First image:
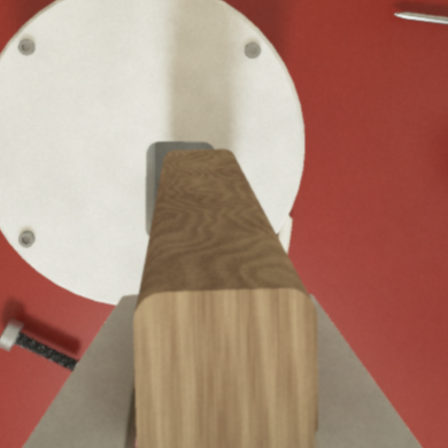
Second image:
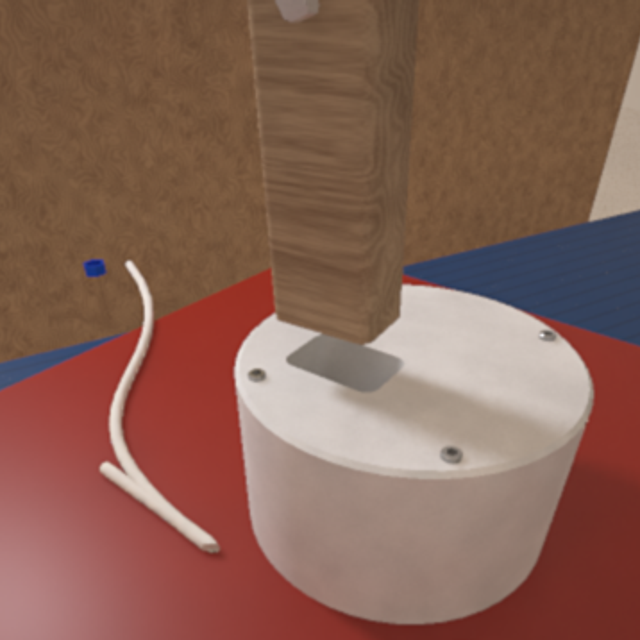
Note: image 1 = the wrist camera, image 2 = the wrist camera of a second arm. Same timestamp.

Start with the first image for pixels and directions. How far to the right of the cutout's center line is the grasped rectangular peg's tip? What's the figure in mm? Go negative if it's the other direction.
+7.9
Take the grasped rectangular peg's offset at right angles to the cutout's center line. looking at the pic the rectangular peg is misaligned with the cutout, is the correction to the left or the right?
to the left
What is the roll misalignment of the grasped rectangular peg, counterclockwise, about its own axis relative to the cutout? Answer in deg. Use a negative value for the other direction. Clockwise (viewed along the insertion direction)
+2
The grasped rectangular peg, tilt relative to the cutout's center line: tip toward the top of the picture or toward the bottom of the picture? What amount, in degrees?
up, 1°
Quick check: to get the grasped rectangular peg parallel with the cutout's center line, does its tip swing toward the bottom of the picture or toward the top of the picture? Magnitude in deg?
down, 1°
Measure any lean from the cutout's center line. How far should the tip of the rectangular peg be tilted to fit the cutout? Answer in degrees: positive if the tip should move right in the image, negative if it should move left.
+2°
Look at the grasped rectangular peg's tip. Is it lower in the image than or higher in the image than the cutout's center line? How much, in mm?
higher, 1.5 mm
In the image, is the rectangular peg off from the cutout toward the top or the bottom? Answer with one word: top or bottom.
top
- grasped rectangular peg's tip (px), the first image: (200, 202)
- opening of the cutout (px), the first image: (180, 191)
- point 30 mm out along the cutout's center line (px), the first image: (177, 211)
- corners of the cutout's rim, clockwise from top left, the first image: (145, 141), (216, 142), (215, 241), (144, 240)
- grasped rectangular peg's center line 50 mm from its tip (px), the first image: (206, 252)
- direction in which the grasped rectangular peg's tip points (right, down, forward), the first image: [-0.02, -0.06, 1.00]
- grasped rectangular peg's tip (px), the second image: (337, 315)
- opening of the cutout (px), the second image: (344, 361)
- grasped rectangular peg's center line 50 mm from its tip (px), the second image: (335, 163)
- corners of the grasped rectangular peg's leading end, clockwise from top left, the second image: (270, 318), (312, 289), (404, 313), (367, 347)
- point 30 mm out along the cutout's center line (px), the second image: (346, 287)
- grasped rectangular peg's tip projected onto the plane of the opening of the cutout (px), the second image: (336, 371)
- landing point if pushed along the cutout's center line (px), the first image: (200, 188)
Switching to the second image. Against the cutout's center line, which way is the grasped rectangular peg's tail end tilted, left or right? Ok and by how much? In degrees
left, 2°
